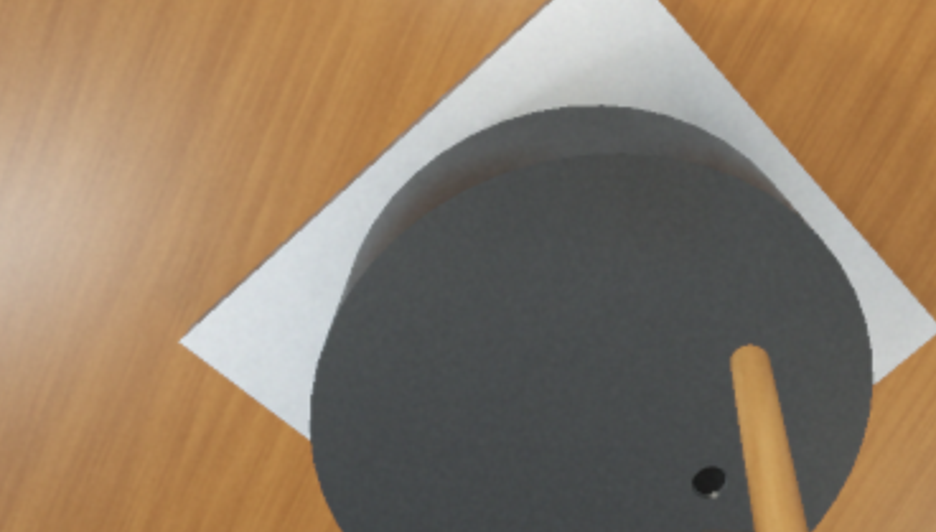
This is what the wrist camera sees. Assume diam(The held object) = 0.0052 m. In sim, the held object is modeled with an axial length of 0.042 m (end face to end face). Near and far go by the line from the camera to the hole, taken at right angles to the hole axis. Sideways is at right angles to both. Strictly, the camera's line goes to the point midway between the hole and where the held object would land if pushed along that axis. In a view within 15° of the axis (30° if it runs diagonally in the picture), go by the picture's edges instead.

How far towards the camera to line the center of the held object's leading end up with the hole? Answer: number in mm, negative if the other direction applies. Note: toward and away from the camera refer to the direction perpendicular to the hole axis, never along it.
-35.2
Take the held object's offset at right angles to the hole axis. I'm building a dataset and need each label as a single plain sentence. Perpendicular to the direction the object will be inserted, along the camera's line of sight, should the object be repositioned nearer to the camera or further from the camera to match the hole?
It should be repositioned further from the camera.
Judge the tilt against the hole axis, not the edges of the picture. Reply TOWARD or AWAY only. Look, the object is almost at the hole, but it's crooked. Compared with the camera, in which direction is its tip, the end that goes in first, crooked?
AWAY
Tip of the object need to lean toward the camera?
Yes
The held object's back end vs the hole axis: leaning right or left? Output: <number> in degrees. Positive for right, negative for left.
-10
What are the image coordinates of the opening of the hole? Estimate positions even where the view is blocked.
(710, 482)
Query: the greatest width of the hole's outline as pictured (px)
33
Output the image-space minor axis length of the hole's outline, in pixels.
26
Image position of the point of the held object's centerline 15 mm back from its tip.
(762, 431)
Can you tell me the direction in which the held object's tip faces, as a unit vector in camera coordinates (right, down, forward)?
[0.03, -0.29, 0.96]
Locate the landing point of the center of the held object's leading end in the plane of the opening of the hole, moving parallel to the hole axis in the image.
(711, 286)
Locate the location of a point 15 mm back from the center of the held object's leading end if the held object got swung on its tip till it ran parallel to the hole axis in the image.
(785, 430)
